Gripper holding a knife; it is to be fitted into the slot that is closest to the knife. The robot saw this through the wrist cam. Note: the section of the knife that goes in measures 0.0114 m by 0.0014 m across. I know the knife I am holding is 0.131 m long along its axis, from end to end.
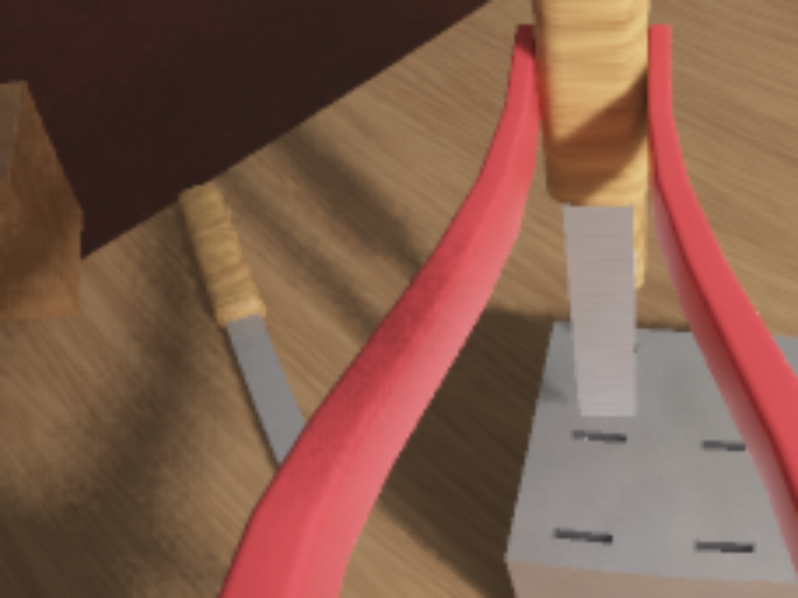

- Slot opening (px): (597, 436)
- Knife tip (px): (608, 414)
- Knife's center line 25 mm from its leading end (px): (604, 351)
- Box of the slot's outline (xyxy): [569, 429, 626, 443]
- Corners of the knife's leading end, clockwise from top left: (581, 412), (634, 413), (634, 416), (581, 415)
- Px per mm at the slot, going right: 4.5
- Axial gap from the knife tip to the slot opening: 17 mm
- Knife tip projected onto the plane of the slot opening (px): (610, 452)
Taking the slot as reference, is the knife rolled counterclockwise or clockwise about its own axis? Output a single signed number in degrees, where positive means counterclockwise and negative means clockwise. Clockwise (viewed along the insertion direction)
5
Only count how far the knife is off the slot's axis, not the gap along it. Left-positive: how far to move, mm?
2 mm
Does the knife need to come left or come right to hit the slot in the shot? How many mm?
Left, 2 mm
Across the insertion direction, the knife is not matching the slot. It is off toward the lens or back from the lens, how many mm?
Toward the lens, 4 mm.
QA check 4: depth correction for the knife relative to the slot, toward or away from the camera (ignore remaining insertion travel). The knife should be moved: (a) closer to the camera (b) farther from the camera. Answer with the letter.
b
